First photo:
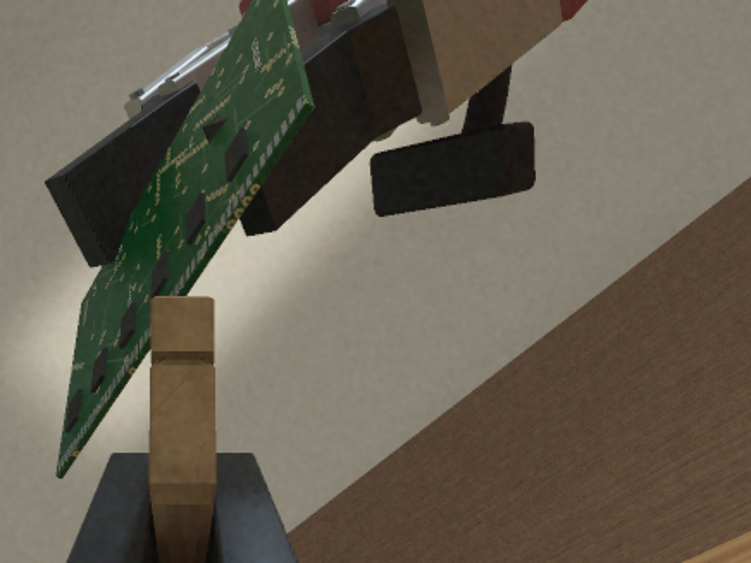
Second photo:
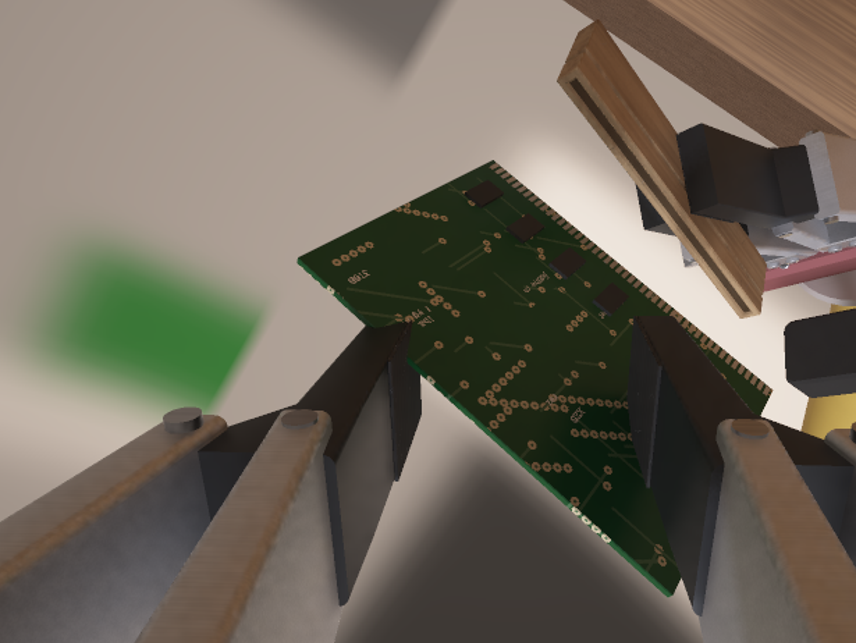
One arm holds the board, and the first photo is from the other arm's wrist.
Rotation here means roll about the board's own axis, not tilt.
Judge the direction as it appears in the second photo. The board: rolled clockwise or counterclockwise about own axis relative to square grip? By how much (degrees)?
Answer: clockwise, 27°
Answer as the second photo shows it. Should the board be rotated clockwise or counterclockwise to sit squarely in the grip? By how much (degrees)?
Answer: counterclockwise, 27°
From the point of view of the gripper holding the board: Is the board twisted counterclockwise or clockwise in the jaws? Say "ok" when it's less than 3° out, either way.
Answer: clockwise
